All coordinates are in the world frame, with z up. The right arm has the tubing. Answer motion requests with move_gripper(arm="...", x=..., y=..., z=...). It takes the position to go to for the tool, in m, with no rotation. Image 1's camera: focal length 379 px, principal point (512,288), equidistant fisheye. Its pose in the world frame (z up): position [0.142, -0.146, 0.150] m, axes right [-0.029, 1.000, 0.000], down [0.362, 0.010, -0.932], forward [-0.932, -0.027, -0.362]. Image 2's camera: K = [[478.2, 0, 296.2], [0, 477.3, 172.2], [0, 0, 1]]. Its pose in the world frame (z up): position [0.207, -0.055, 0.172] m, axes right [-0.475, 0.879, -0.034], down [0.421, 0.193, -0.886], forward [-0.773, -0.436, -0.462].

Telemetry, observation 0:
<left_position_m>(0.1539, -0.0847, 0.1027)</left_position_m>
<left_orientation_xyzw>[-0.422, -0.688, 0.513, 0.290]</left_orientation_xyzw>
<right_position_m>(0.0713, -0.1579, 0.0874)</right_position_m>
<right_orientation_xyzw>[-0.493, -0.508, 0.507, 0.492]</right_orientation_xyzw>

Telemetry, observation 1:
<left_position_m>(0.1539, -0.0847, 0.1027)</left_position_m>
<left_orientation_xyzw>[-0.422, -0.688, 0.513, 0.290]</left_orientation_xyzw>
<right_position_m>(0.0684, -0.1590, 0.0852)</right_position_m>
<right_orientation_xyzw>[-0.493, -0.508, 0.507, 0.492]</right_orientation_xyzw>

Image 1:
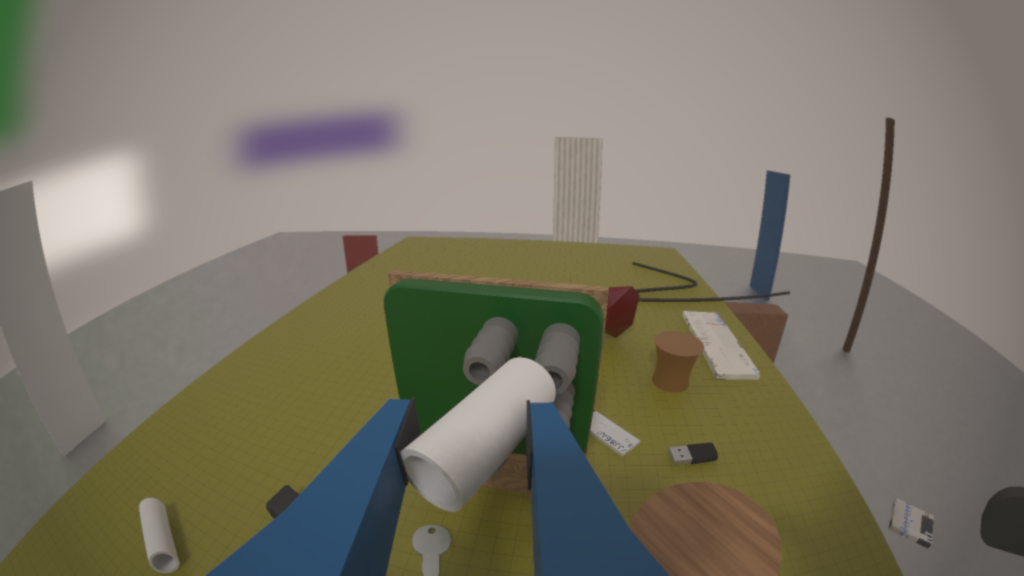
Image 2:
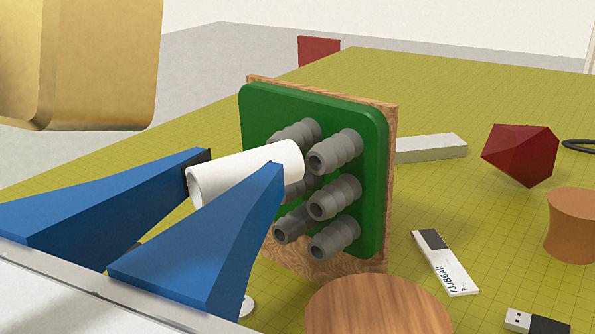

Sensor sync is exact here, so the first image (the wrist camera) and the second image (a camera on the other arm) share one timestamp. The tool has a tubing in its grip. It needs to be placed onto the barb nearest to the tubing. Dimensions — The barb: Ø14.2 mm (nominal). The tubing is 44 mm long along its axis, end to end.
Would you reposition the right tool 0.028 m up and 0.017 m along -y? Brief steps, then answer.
Now at (0.0684, -0.1590, 0.0852)
Move by (0.0000, -0.0170, 0.0280)
x: 0.0684 + 0.0000 = 0.0684
y: -0.1590 - 0.0170 = -0.1760
z: 0.0852 + 0.0280 = 0.1132
So: move_gripper(arm="right", x=0.0684, y=-0.1760, z=0.1132)

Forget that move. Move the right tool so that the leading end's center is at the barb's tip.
move_gripper(arm="right", x=0.0627, y=-0.1517, z=0.0826)
